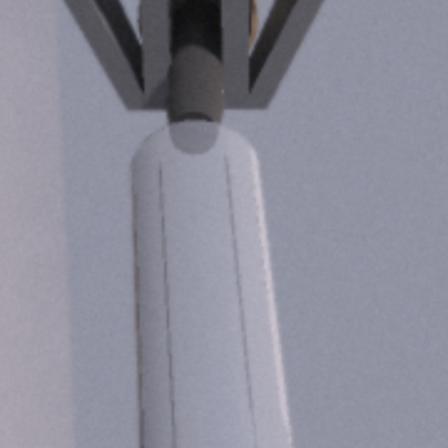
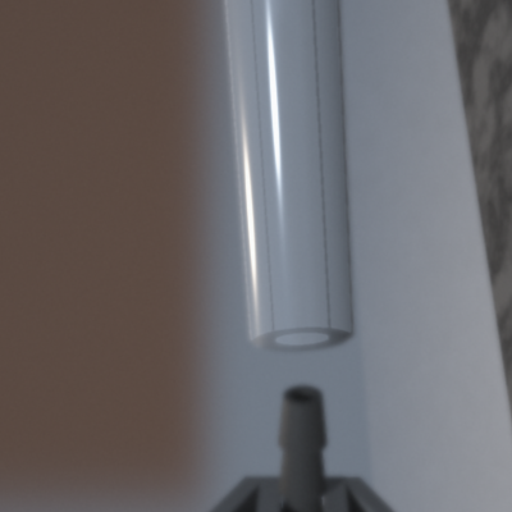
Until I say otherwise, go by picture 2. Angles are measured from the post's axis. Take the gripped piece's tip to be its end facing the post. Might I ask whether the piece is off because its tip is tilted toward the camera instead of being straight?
Yes
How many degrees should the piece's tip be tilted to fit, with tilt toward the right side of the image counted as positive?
-3°
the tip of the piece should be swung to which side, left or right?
left
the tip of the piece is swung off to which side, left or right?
right
